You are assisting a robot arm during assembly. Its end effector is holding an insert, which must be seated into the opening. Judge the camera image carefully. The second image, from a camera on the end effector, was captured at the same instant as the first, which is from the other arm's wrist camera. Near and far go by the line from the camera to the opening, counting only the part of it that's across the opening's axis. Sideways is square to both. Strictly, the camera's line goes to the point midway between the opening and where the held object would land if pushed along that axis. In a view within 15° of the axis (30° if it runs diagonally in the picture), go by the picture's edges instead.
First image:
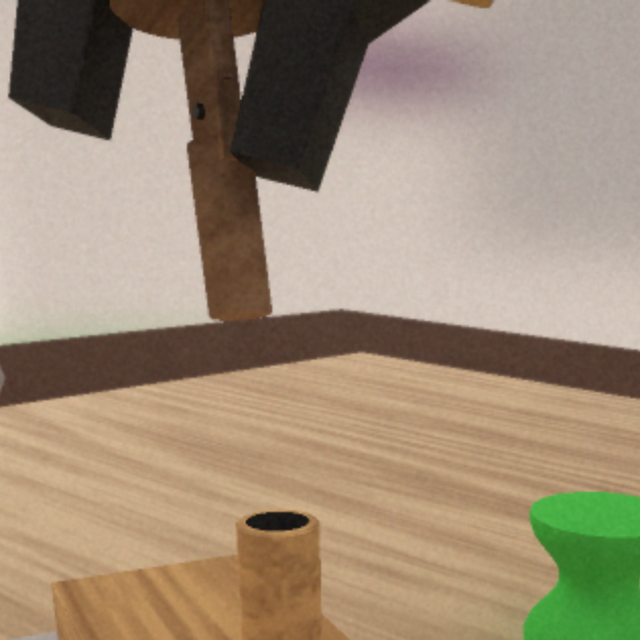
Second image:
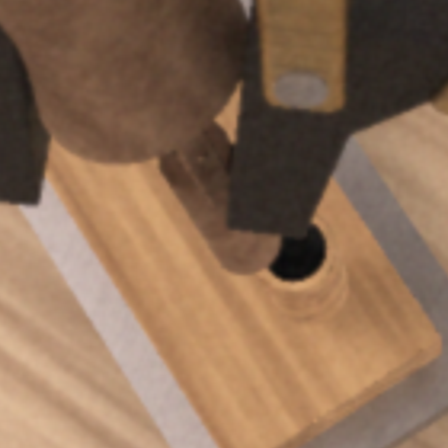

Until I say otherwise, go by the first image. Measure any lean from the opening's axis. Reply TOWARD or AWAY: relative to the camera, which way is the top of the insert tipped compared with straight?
AWAY

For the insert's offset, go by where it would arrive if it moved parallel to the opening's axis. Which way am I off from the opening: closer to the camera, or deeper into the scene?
Closer to the camera.

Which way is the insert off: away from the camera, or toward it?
toward

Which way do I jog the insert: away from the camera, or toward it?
away

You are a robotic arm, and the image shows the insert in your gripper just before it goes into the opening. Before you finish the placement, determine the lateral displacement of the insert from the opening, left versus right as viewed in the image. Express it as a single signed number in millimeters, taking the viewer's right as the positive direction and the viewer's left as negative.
-3.7 mm

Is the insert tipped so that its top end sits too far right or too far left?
left
